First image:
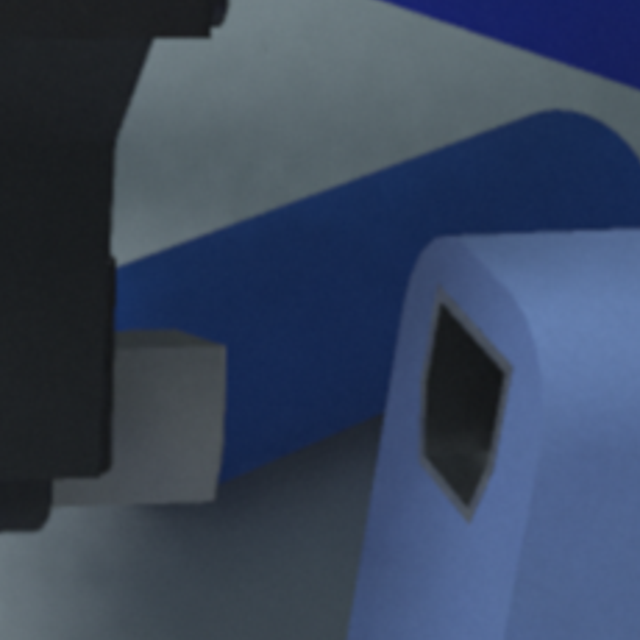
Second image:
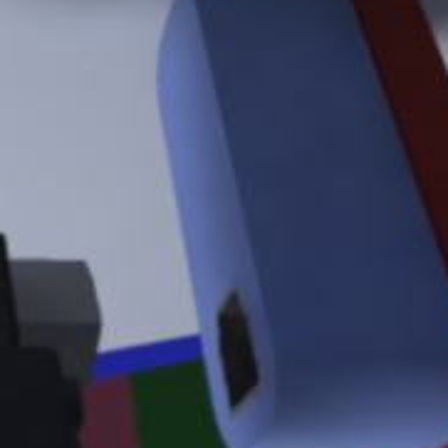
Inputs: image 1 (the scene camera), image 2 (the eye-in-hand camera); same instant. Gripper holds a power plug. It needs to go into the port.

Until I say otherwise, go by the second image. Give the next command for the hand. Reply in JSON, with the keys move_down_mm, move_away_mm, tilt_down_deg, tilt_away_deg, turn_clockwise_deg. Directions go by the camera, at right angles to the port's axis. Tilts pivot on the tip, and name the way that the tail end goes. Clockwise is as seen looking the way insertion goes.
{"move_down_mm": 3.9, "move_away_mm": 4.3, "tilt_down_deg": 1, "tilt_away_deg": 1, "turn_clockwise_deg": 19}
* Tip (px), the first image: (199, 415)
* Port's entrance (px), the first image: (459, 409)
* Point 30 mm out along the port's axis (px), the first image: (112, 426)
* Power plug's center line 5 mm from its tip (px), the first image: (141, 417)
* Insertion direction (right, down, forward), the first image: [0.98, -0.06, 0.19]
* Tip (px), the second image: (89, 318)
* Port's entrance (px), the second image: (235, 348)
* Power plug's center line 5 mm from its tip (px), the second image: (52, 318)
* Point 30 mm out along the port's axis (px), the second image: (17, 347)
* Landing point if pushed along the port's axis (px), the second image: (243, 318)
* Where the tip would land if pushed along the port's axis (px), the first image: (430, 404)
